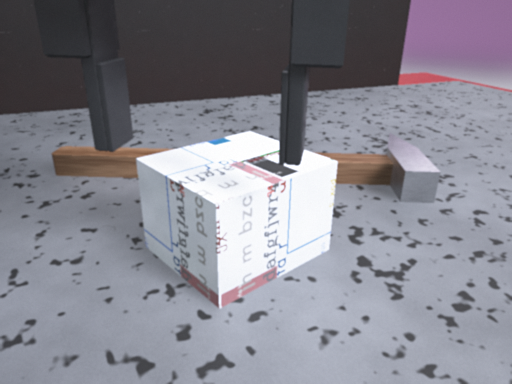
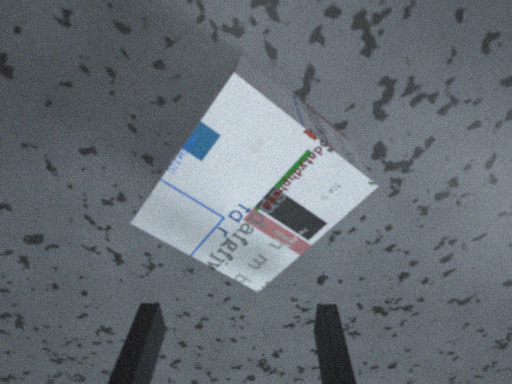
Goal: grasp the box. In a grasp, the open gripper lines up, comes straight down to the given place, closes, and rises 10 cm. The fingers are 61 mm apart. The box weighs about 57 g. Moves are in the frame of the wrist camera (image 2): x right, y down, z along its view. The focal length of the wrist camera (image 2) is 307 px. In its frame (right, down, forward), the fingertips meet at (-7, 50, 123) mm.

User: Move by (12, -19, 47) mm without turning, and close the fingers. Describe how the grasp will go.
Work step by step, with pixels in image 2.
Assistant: Open fingertips: (211, 248) and (321, 248)
Their height above the table: 17 mm
Way in: clear.
The fingers overlap it by 32 mm from their tips.
They meet a corner or a slope.
That's too steep for friction to hold.
Answer: It slips out as the fingers close.

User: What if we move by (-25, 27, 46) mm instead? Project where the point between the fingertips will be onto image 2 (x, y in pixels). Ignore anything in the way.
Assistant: (199, 331)

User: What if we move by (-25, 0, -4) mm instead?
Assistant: (175, 320)

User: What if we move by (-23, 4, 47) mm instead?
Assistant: (202, 289)

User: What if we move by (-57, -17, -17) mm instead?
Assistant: (71, 287)

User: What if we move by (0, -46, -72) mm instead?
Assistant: (214, 218)

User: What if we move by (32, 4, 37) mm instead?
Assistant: (304, 295)

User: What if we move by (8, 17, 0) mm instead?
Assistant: (258, 358)
